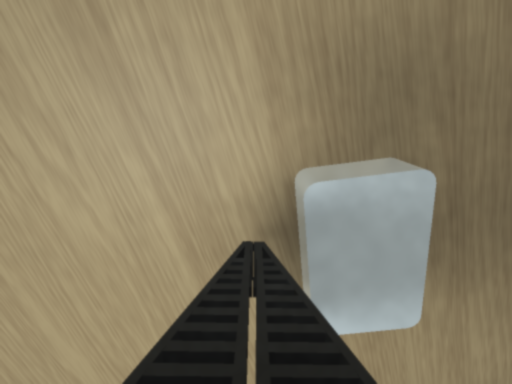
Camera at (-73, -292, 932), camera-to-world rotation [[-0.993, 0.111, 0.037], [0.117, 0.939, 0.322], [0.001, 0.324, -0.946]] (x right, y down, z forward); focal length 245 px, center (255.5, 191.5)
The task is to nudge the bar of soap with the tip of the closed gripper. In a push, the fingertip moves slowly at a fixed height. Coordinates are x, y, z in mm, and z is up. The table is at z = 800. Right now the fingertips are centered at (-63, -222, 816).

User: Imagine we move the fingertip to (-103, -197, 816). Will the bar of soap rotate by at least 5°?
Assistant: Yes.

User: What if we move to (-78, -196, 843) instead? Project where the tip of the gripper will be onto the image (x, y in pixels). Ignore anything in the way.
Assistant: (291, 320)

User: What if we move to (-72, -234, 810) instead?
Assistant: (265, 220)
